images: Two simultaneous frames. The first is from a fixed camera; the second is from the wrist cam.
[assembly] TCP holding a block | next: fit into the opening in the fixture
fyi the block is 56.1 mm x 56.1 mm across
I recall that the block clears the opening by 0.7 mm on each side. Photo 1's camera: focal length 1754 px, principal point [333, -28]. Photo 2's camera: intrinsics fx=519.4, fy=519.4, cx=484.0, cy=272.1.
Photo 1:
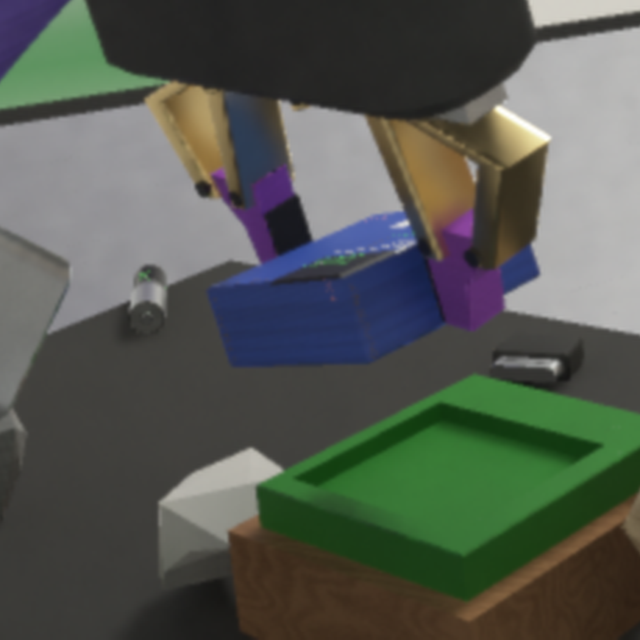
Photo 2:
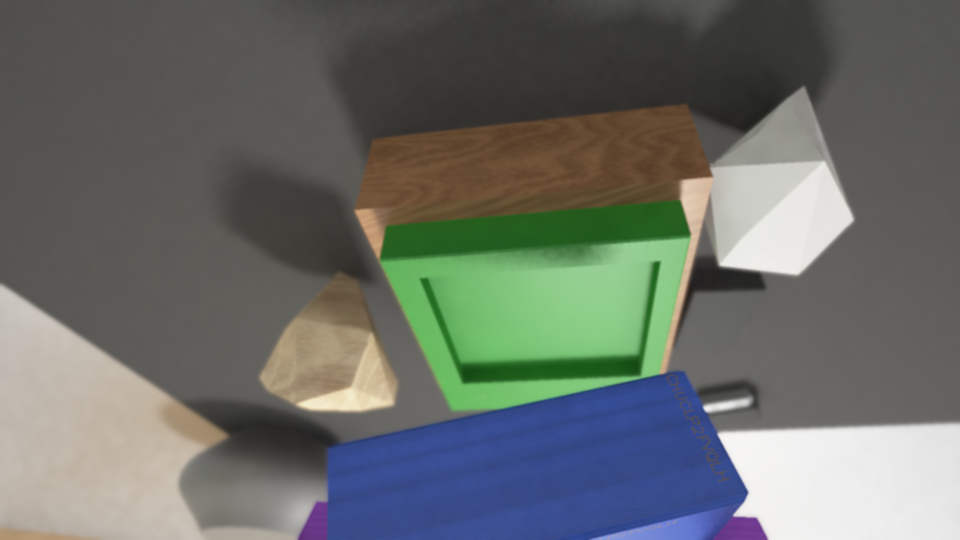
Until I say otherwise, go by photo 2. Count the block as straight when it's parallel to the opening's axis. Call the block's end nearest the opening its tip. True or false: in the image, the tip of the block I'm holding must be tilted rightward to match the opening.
True
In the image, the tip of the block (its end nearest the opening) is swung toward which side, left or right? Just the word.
left
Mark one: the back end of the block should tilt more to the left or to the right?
left
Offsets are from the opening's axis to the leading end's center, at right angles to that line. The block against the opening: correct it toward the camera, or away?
away
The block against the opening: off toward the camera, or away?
toward the camera
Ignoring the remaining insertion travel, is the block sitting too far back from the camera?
No.
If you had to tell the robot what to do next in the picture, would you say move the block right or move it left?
I'd say move it right.
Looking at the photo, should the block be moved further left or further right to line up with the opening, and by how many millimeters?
Further right, 7.6 mm
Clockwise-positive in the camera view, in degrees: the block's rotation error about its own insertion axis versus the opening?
5°
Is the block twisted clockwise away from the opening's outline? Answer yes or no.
Yes
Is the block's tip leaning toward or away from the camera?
It's leaning away from the camera.
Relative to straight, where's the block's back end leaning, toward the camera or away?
It's leaning toward the camera.
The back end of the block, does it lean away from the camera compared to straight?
No
